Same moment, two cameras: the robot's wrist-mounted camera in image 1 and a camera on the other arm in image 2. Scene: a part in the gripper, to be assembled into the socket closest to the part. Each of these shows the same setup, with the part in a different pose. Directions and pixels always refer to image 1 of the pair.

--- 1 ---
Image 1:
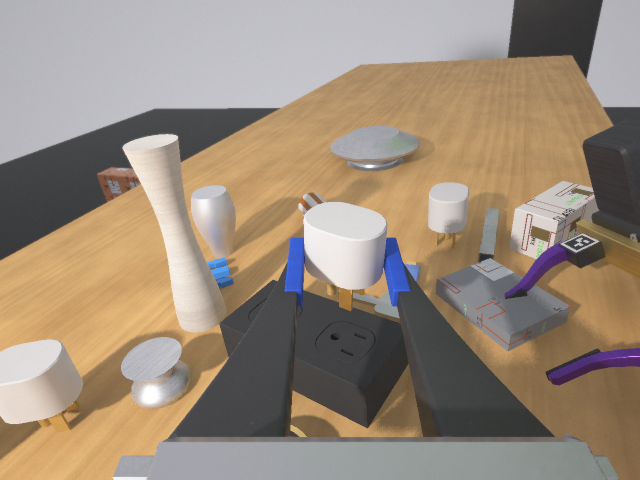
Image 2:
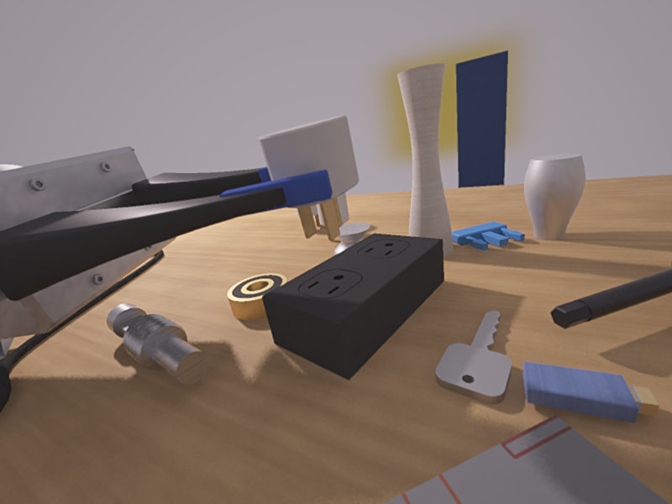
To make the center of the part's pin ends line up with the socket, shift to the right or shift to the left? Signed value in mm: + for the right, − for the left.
-0.3
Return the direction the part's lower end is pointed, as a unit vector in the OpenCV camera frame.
[0.00, 0.84, 0.55]

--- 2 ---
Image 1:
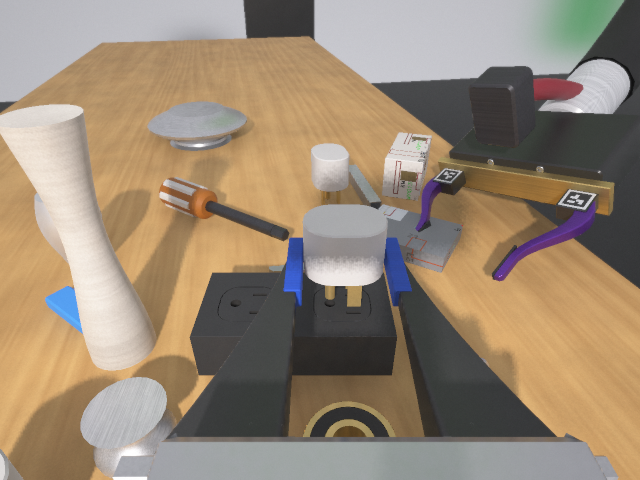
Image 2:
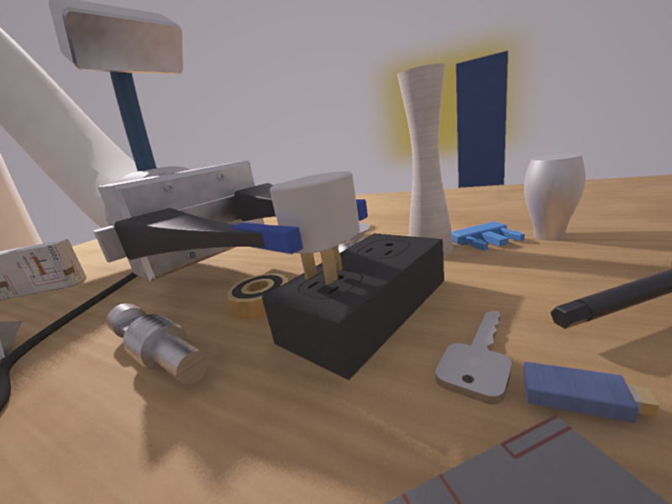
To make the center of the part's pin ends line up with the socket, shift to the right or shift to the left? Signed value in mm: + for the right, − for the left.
0.0
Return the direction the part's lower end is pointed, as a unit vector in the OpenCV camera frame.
[0.00, 0.84, 0.55]
